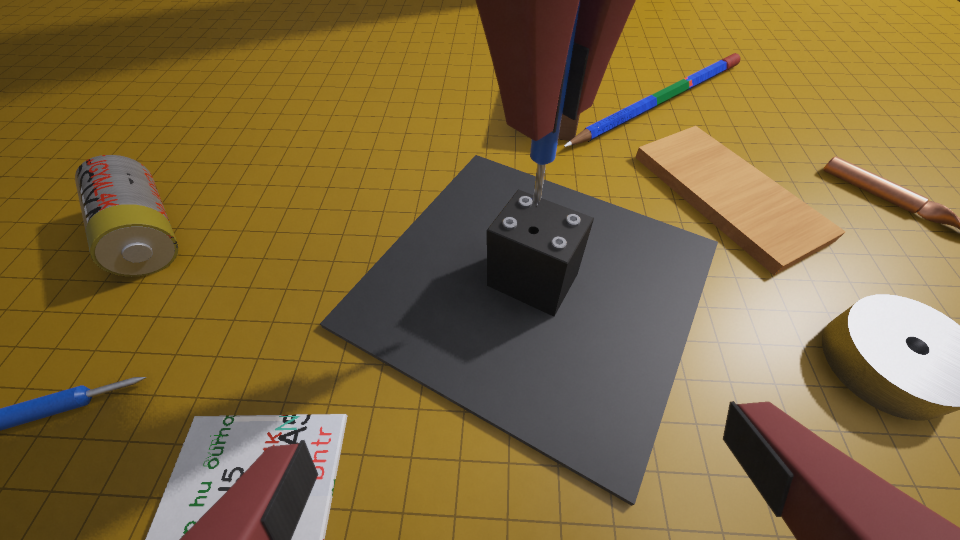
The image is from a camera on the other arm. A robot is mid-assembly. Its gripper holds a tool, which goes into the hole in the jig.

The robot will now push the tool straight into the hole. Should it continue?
Yes. It's lined up and straight, so slide it straight in.
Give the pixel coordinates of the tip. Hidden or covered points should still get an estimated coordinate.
(536, 207)
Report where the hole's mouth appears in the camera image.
(533, 230)
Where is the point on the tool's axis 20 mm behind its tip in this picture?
(543, 151)
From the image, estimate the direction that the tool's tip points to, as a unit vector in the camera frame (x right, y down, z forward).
[0.00, 0.58, 0.81]
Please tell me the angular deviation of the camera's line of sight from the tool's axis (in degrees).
46°
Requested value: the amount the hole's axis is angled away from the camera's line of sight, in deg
43°
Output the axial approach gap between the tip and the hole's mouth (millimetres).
10.4 mm
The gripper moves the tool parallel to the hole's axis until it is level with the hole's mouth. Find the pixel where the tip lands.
(533, 230)
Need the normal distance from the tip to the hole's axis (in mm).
0.2 mm
